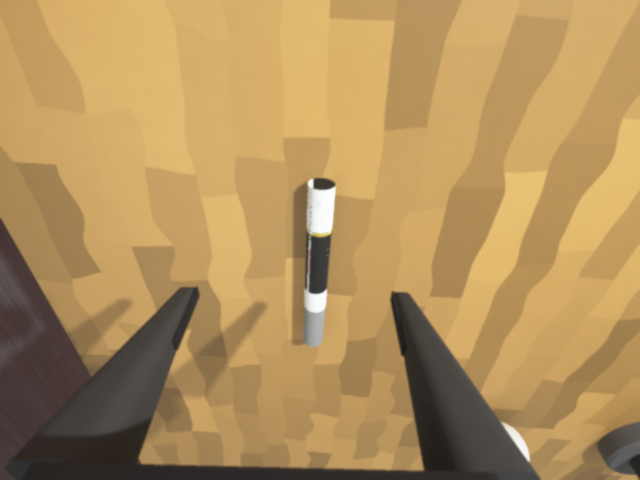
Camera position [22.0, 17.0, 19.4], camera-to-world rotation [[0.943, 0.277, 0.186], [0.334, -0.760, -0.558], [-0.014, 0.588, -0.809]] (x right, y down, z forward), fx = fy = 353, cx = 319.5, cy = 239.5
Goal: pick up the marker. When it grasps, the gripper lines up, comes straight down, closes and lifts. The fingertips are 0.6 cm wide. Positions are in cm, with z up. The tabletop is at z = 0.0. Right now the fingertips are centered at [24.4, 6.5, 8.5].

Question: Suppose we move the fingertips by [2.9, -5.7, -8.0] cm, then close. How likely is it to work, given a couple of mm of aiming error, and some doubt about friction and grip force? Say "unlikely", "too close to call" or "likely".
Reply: likely
